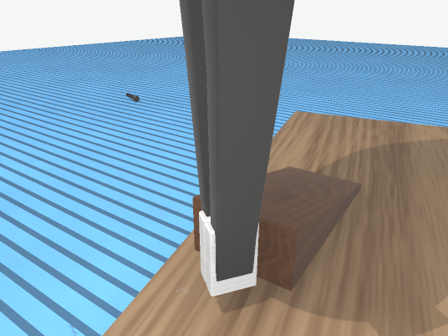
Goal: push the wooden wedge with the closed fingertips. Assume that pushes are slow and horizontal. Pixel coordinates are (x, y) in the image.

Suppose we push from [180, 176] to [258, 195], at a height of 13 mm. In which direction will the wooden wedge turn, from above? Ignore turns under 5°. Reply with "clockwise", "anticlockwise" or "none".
none
